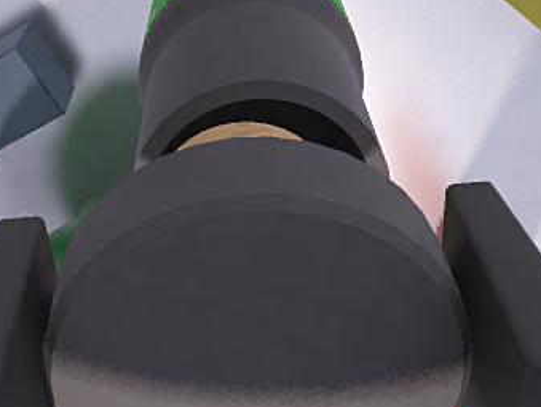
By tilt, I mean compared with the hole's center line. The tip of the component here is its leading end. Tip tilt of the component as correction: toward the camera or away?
As correction, the tip should be tilted 2° away from the camera.

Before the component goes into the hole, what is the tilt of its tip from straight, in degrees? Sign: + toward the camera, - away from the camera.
+2°

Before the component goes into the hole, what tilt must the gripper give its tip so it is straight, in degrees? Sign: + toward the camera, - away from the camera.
-2°

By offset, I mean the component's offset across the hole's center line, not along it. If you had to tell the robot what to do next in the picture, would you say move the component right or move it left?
I'd say move it right.

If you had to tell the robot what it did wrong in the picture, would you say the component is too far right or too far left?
I'd say it's too far left.

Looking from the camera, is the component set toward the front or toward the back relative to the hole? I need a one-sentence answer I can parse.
It is set toward the front.

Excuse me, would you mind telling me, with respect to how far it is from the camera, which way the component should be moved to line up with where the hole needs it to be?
Farther from the camera

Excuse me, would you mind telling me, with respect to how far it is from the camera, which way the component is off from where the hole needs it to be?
Too near the camera
